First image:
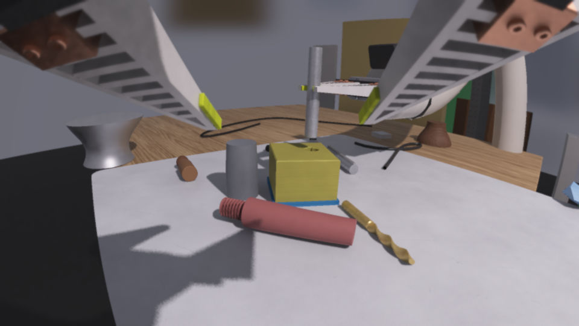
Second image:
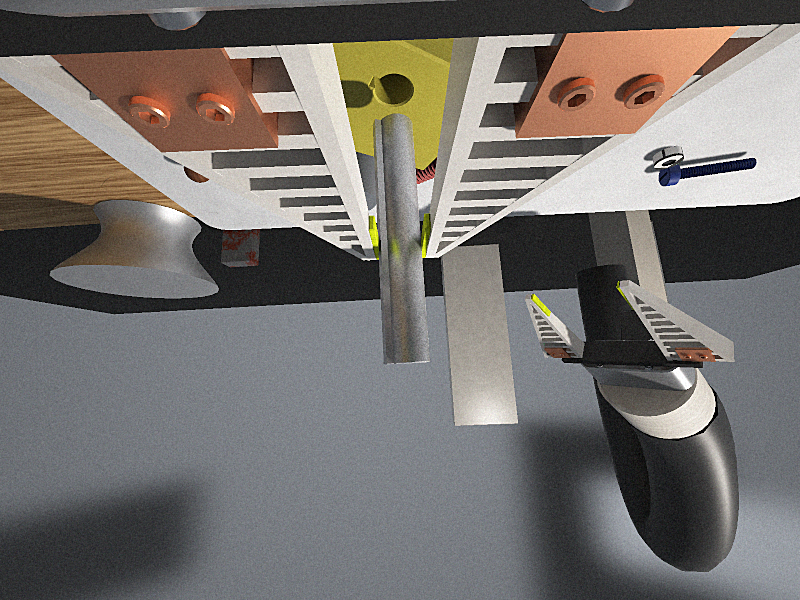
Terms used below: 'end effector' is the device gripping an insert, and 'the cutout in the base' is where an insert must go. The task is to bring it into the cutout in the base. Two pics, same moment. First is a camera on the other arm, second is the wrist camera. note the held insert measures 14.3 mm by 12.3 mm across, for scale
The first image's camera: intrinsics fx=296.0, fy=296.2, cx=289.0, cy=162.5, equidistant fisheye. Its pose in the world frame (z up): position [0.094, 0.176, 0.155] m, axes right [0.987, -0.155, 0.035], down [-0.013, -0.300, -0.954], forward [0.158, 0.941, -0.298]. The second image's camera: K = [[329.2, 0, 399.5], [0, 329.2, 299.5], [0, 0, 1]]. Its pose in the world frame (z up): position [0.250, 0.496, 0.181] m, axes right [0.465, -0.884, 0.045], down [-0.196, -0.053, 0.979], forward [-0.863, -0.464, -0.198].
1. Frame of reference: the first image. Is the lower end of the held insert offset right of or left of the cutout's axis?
Left
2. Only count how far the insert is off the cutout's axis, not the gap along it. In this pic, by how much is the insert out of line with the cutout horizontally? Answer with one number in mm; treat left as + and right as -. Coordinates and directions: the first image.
+1 mm
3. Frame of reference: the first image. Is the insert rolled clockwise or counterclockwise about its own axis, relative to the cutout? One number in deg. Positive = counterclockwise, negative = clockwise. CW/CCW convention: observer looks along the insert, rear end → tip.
9.0
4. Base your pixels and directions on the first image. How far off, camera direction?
1 mm too close to the camera.
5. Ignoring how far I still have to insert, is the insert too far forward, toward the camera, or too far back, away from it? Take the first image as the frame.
It's too far forward.
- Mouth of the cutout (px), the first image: (311, 149)
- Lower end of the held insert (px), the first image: (310, 136)
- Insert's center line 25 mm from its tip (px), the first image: (312, 110)
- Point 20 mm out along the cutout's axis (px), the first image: (312, 129)
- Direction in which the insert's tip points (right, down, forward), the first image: [-0.05, 0.95, 0.30]
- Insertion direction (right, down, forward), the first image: [-0.04, 0.95, 0.30]
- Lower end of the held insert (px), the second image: (395, 125)
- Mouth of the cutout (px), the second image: (393, 91)
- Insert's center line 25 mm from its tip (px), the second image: (399, 188)
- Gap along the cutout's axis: 13 mm
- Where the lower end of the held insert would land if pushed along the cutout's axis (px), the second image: (394, 95)
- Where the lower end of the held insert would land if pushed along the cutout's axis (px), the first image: (310, 149)
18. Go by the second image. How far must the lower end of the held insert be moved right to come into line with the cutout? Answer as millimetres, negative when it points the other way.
0
